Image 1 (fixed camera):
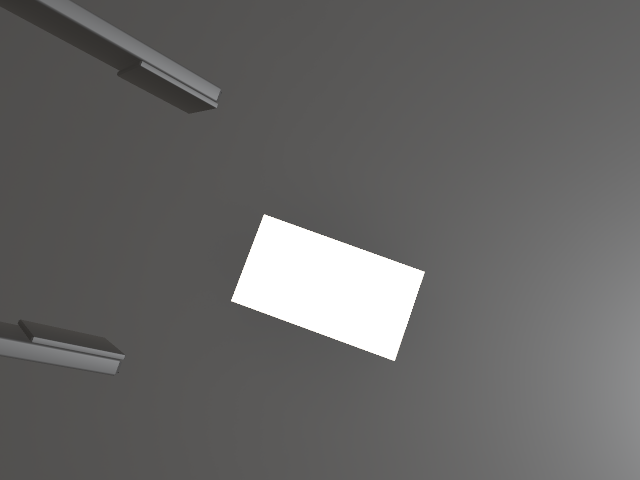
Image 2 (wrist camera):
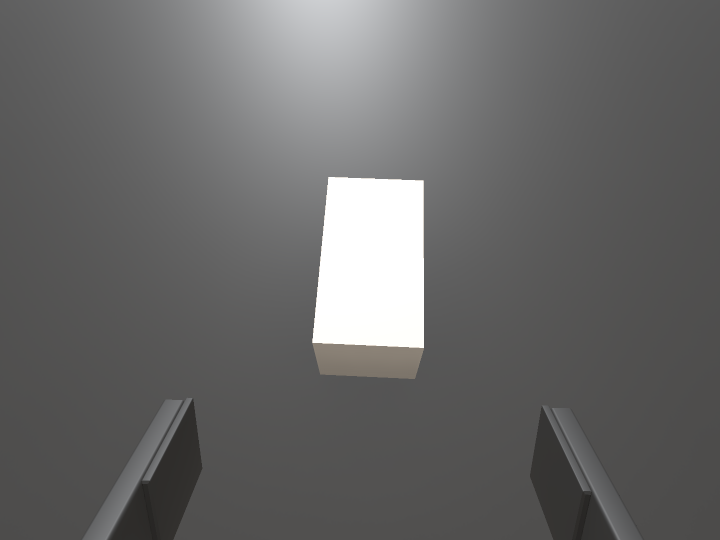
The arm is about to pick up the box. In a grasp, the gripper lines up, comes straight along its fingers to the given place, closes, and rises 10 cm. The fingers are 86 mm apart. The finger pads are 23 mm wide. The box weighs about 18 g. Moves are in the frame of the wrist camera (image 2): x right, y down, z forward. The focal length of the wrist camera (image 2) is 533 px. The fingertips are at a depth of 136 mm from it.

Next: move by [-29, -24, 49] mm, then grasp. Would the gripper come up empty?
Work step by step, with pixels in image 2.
Open fingertips: [157, 321] and [405, 326]
Their height above the table: 16 mm
Way in: a finger hits the box at [424, 347].
Answer: Yes

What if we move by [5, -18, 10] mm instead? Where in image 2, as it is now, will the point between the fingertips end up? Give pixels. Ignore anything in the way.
[384, 358]

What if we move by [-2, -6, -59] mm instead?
[358, 523]
